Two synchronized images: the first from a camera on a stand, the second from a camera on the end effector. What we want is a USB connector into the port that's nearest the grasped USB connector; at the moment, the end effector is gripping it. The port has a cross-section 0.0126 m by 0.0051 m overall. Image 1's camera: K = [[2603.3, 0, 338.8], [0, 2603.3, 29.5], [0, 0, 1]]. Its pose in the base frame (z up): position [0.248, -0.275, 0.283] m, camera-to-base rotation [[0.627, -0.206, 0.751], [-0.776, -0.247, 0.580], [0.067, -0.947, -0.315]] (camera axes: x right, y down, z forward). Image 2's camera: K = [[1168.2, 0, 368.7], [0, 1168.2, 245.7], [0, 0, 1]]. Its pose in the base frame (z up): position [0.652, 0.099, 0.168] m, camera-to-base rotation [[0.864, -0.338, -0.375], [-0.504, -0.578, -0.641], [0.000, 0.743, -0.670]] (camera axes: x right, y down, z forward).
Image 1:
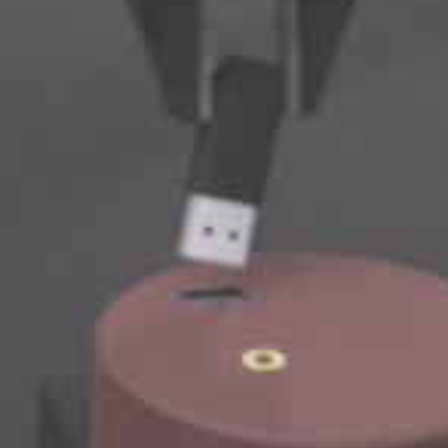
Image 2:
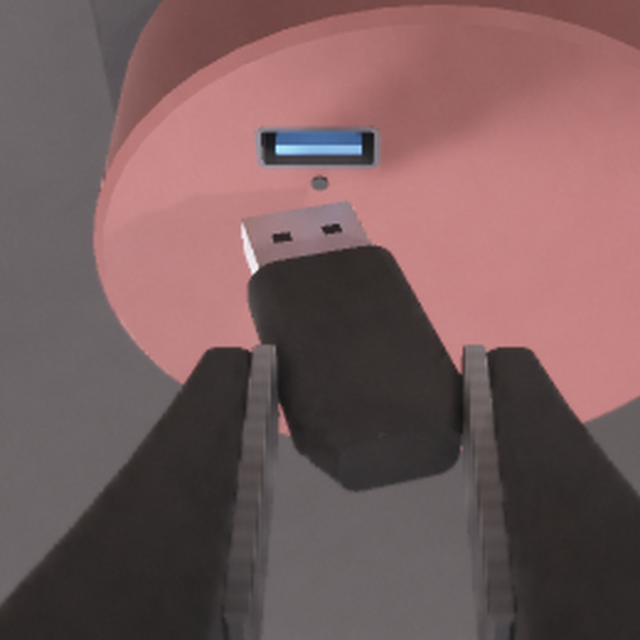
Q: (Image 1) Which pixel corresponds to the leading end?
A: x=210, y=261
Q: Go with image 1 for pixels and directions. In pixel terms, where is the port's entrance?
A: x=213, y=294
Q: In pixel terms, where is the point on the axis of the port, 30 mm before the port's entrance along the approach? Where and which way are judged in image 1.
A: x=221, y=150
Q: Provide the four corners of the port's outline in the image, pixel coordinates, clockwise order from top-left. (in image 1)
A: x=178, y=292, x=240, y=286, x=248, y=296, x=186, y=302
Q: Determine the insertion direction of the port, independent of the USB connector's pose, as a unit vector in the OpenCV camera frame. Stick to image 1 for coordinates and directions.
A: [-0.07, 0.95, 0.31]
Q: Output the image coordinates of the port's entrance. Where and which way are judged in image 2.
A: x=318, y=148
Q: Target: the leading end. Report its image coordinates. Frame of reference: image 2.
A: x=296, y=226
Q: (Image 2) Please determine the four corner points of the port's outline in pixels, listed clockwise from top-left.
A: x=260, y=131, x=374, y=131, x=374, y=164, x=263, y=164
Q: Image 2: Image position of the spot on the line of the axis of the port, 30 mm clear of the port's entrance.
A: x=308, y=366
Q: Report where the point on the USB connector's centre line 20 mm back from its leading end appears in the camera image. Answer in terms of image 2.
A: x=341, y=326
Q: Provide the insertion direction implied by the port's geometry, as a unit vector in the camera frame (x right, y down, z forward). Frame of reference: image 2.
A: [0.00, -0.74, 0.67]
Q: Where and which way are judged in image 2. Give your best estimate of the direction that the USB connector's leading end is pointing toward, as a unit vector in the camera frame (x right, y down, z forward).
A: [-0.26, -0.49, 0.83]
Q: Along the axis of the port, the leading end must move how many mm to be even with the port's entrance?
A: 8.7 mm
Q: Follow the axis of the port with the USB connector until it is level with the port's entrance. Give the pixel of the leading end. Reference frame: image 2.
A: x=300, y=170
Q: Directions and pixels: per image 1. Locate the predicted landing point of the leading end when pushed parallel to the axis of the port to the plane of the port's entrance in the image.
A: x=208, y=302
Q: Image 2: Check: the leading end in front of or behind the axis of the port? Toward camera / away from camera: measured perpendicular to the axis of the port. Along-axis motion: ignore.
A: behind
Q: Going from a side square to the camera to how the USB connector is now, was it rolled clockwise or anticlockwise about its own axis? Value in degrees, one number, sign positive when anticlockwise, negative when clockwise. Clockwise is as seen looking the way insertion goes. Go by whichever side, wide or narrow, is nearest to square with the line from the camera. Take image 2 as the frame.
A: -16
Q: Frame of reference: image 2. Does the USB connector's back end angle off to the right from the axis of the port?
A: yes
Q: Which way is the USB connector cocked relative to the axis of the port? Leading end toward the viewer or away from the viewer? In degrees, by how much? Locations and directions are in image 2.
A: away, 19 degrees
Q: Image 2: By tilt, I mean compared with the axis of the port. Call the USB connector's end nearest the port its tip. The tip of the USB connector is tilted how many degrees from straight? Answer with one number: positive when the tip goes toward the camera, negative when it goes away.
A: -19°
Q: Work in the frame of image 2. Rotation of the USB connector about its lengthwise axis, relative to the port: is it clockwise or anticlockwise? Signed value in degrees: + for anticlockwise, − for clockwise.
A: 0
